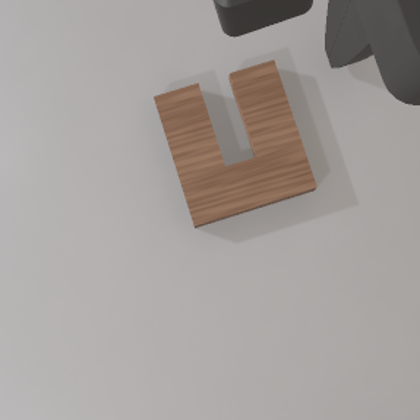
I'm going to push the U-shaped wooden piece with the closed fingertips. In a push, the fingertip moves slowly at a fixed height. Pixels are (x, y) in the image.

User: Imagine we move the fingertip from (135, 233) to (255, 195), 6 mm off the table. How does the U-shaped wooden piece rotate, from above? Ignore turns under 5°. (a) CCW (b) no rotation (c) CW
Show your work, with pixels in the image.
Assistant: In the image, it goes mostly right.
The center of mass is at (235, 148).
The push's line passes below the center of mass.
Pushing right, below the center of mass, turns it counterclockwise.
Answer: a
